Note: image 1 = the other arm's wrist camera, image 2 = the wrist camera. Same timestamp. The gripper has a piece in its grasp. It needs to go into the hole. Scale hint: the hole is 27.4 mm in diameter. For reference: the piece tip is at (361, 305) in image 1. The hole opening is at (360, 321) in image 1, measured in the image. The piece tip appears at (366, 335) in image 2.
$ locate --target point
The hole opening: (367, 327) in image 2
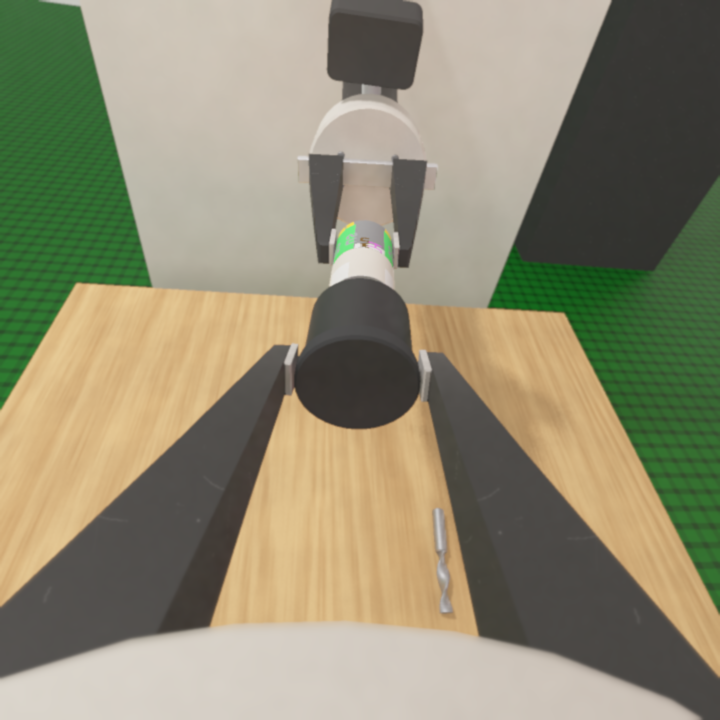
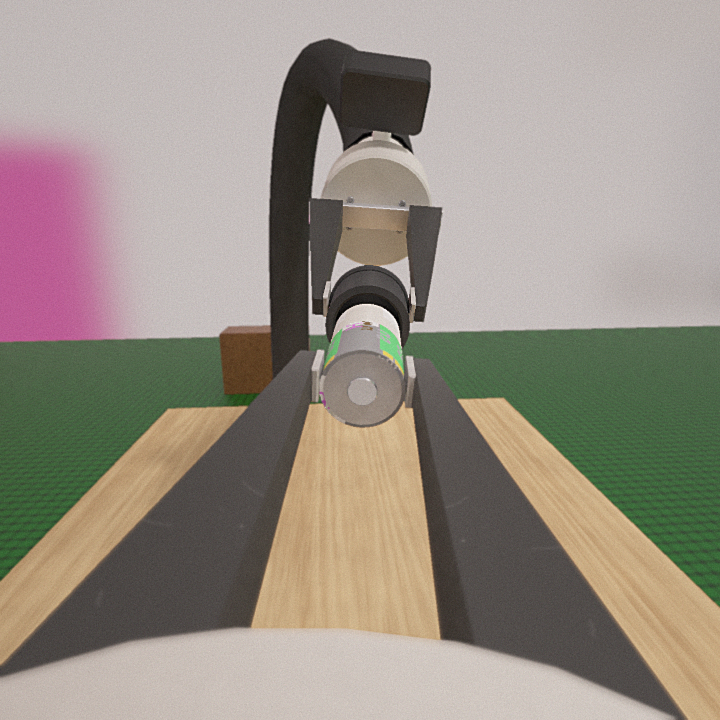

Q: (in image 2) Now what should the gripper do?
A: It's lined up and straight, so slide it straight in.
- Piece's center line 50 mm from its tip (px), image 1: (364, 246)
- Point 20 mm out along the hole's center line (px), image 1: (361, 292)
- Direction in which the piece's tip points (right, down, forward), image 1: [-0.01, 0.62, -0.78]
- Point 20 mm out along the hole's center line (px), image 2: (366, 343)
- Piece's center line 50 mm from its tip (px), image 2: (362, 390)
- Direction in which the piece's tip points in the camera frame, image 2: [0.02, -0.36, 0.93]
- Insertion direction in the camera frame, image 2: [0.02, -0.37, 0.93]
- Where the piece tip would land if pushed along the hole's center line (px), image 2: (367, 326)
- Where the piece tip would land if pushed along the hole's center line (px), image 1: (360, 321)

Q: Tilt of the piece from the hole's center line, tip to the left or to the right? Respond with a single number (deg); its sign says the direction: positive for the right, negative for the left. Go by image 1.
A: 0

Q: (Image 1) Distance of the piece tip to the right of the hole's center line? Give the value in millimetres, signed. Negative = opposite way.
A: 0
